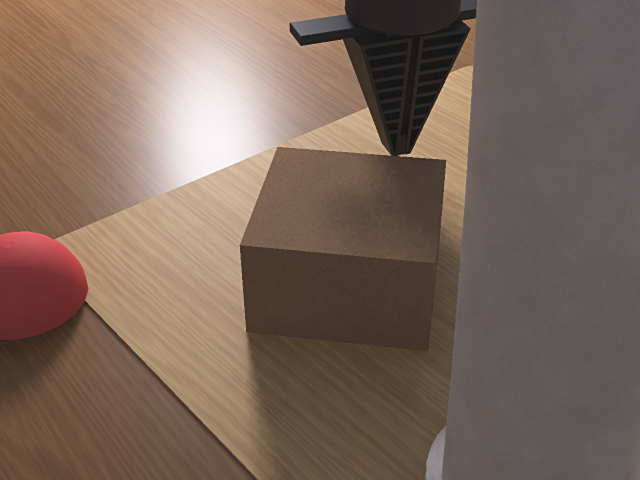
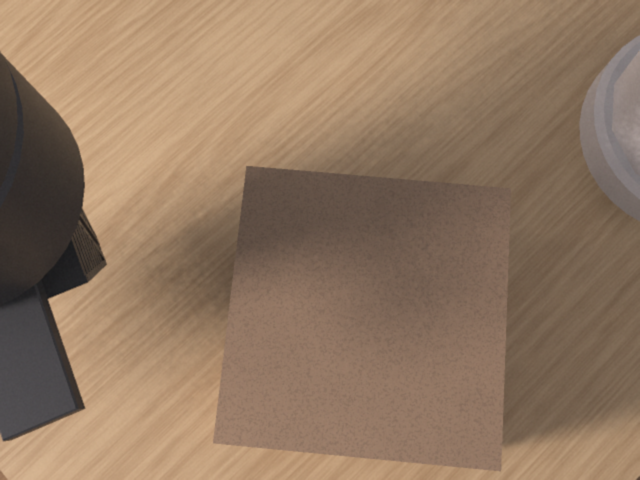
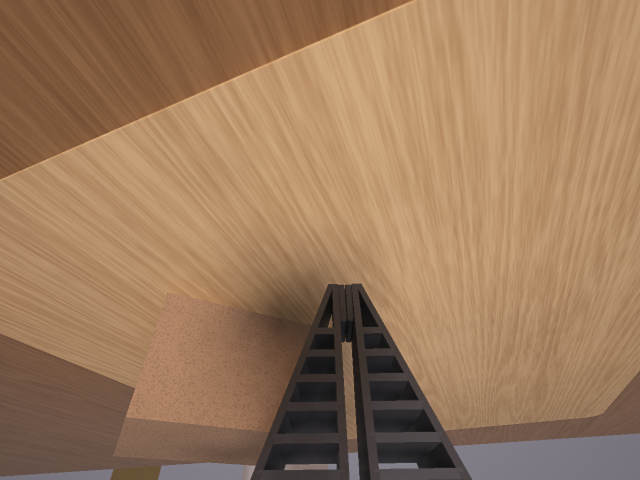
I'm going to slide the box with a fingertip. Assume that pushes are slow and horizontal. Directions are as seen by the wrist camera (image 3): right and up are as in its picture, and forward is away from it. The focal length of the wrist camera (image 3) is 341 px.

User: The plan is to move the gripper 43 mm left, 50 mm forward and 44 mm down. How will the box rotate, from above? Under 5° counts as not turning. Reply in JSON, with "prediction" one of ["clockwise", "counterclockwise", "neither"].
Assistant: {"prediction": "neither"}
